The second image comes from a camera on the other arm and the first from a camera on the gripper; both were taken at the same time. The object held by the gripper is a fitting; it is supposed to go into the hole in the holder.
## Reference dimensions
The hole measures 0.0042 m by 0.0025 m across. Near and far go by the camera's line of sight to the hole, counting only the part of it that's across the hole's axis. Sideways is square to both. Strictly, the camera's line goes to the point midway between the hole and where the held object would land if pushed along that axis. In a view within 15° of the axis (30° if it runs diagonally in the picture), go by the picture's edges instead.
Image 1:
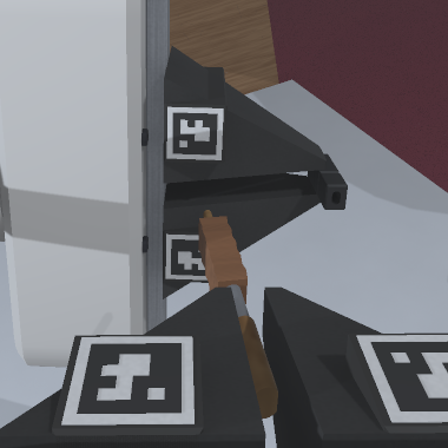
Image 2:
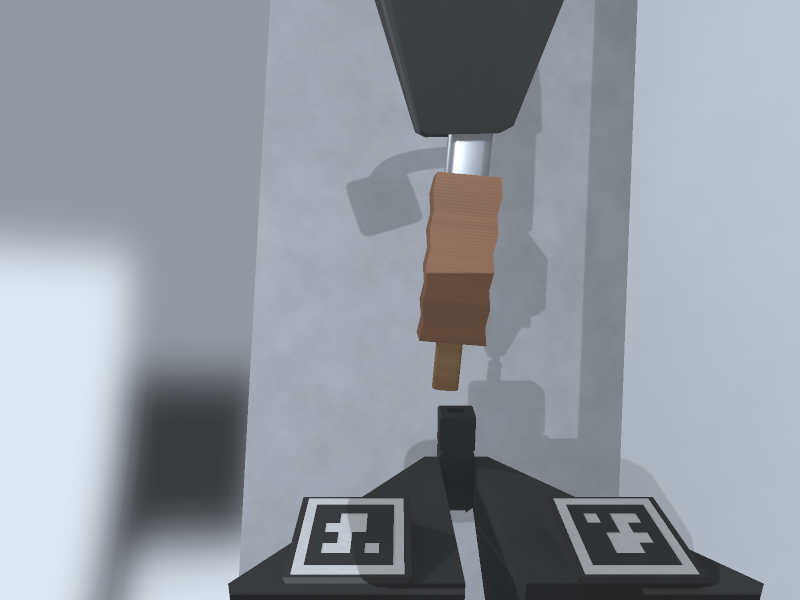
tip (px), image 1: (207, 215)
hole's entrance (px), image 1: (336, 197)
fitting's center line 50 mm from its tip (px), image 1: (257, 377)
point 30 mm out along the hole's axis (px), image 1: (369, 255)
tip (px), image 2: (444, 388)
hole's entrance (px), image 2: (456, 410)
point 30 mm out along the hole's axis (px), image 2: (460, 277)
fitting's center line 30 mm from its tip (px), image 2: (466, 170)
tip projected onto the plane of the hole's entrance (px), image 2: (441, 523)
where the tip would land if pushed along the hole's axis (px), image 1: (202, 177)

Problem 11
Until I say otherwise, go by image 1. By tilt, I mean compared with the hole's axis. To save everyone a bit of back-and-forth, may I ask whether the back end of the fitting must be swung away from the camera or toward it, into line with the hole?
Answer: Toward

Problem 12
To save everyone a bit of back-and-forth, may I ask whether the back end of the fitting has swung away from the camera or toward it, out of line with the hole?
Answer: Away

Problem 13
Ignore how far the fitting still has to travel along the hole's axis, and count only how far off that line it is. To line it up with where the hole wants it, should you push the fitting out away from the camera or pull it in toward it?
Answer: Push out

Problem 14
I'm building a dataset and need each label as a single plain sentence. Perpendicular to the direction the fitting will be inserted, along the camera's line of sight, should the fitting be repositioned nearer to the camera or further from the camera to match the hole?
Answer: It should be repositioned further from the camera.

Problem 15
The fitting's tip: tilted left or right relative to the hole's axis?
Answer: left

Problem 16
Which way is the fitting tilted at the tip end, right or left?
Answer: Left

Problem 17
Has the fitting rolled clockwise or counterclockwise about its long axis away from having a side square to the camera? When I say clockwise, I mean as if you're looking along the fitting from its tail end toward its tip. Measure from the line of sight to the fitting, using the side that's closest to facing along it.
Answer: clockwise

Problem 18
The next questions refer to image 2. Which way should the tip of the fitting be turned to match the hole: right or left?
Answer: Right
